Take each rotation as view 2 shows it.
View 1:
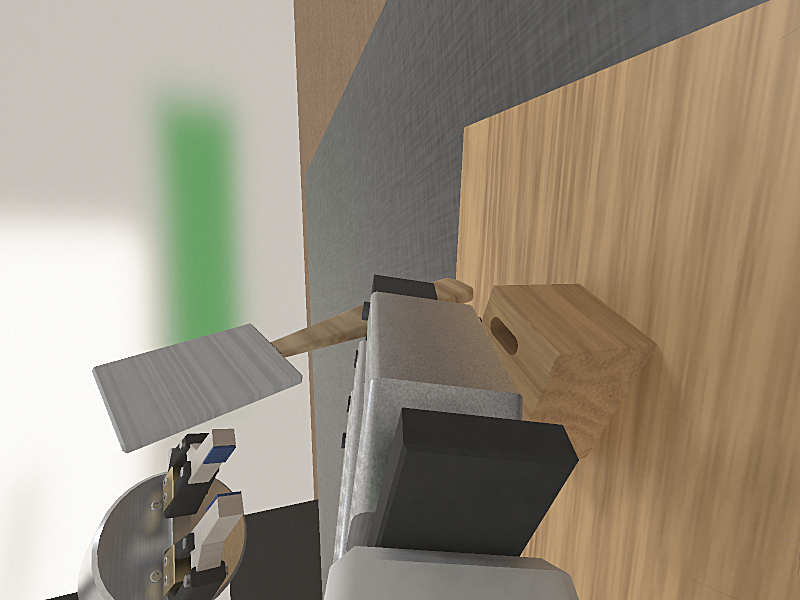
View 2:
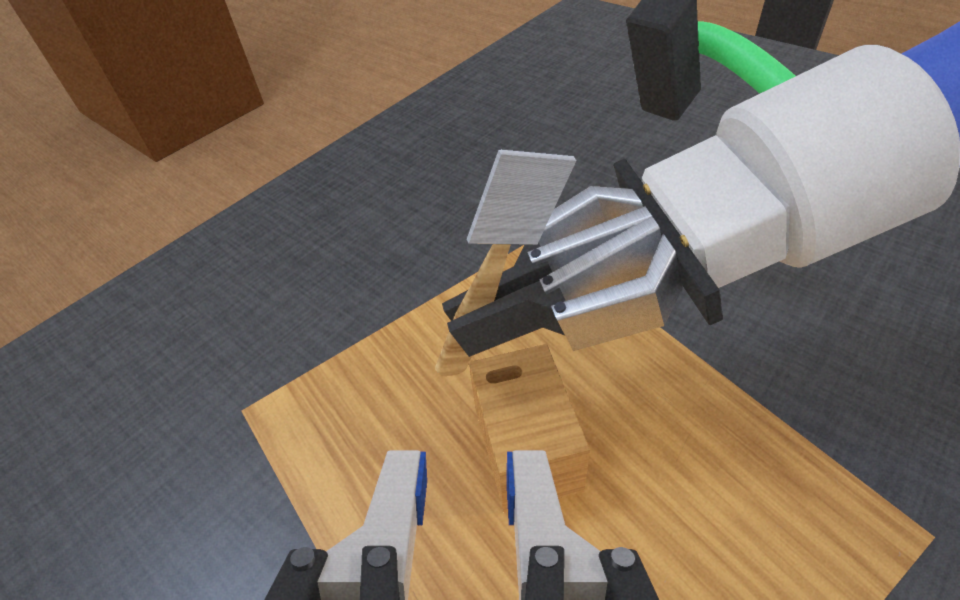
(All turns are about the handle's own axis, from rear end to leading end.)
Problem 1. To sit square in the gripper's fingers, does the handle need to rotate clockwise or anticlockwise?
clockwise
